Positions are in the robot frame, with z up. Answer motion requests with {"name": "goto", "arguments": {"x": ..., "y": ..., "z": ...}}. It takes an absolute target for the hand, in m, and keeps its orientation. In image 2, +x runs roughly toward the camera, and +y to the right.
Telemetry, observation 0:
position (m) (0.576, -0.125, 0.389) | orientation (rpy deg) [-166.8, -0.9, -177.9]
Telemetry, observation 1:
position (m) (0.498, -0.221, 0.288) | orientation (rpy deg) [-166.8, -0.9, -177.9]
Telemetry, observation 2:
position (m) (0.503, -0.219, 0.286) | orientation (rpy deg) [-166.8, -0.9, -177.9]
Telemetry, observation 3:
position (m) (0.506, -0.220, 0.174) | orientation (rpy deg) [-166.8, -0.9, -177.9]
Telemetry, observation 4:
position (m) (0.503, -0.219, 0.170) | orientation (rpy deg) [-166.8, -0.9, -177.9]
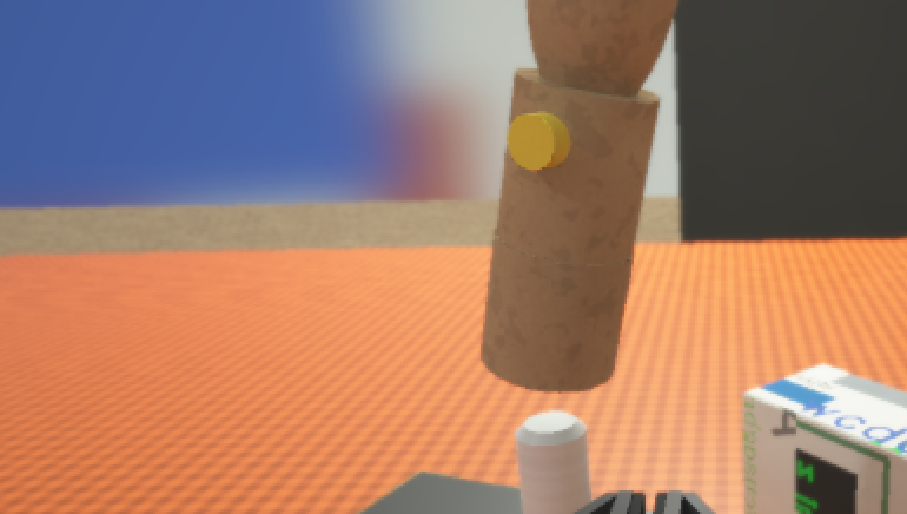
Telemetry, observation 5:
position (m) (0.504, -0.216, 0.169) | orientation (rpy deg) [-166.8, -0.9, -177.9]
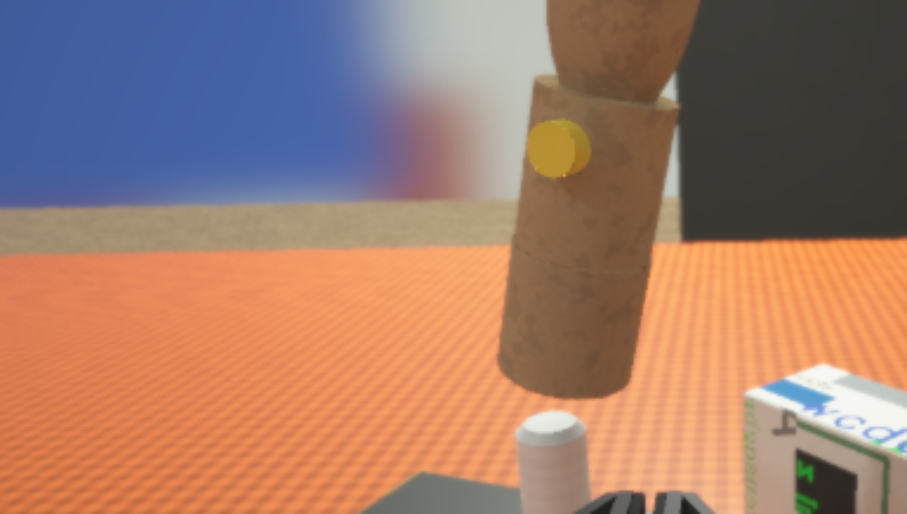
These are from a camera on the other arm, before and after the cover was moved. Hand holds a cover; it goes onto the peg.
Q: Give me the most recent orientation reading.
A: [-166.8, -0.9, -177.9]
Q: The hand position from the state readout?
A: (0.504, -0.216, 0.169)
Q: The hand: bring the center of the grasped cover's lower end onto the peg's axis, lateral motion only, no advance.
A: {"name": "goto", "arguments": {"x": 0.504, "y": -0.219, "z": 0.169}}
